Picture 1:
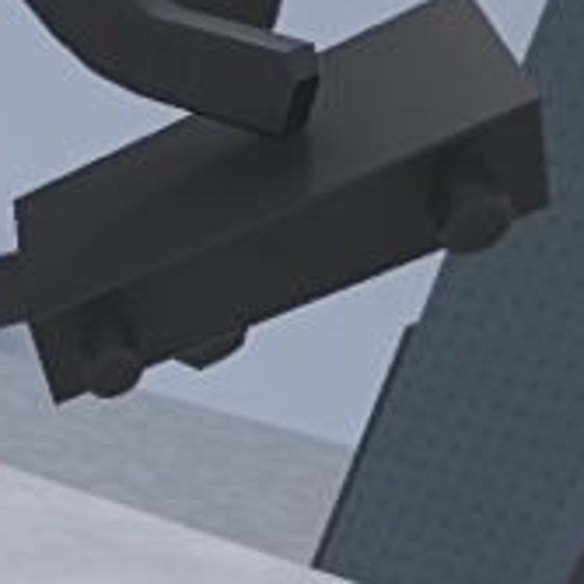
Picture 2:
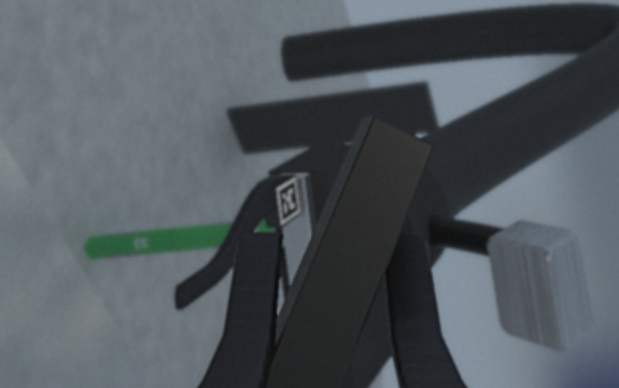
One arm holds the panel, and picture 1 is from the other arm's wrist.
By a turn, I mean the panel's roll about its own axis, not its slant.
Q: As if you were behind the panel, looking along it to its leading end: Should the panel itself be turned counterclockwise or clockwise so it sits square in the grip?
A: counterclockwise

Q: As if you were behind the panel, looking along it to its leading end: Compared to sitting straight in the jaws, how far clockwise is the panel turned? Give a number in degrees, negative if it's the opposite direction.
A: 25

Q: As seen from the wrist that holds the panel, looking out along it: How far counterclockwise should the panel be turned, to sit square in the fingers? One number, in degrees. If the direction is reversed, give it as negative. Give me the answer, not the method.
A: 25

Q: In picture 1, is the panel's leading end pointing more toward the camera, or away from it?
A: toward
